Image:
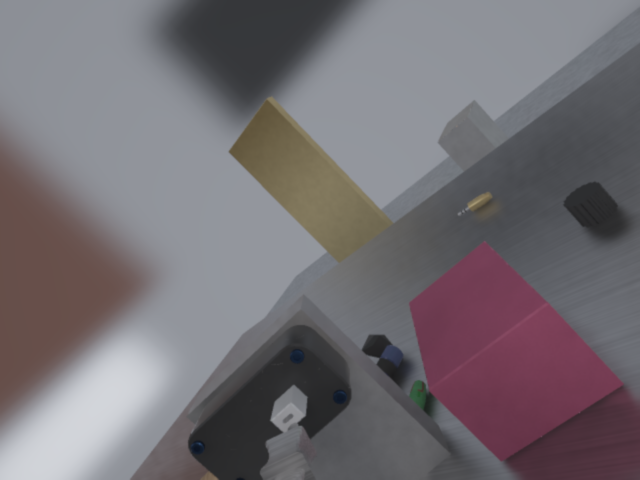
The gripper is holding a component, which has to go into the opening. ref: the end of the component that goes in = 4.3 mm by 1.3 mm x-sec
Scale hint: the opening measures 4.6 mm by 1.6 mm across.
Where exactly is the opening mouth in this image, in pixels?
(287, 418)
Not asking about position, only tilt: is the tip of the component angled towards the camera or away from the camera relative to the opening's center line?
Away
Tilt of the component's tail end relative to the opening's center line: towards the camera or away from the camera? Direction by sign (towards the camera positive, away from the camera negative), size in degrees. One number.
4
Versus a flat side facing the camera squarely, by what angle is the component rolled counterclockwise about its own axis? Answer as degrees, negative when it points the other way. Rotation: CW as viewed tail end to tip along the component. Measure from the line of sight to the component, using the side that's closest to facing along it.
31
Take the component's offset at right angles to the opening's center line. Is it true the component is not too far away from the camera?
No
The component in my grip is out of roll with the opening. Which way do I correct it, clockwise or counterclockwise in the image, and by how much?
Counterclockwise, by 18°.
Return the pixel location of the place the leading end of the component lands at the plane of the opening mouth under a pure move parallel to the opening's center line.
(293, 423)
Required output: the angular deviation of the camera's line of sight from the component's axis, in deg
31 degrees
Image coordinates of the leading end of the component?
(293, 424)
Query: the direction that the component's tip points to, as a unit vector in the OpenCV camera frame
[-0.01, -0.12, 0.99]
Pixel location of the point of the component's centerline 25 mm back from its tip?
(289, 475)
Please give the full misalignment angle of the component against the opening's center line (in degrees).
4 degrees
